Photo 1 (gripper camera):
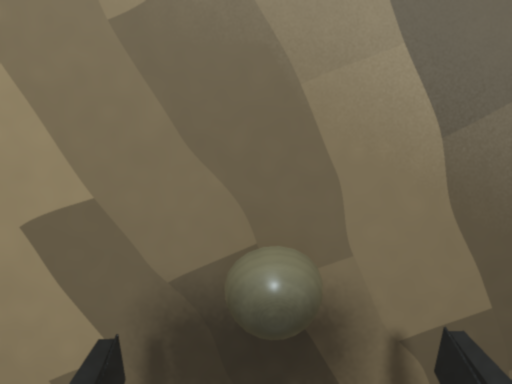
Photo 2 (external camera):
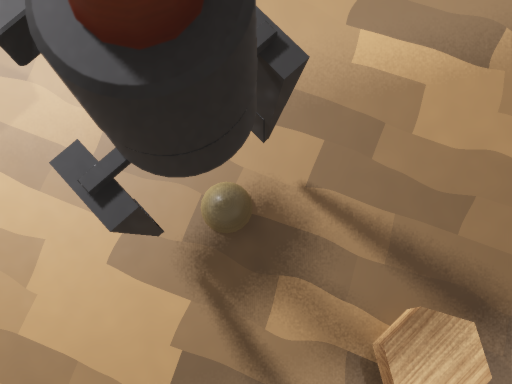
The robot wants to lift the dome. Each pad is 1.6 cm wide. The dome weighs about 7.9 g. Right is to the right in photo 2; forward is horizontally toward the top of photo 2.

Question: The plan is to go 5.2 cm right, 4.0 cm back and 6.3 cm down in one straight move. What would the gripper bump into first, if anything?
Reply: The table
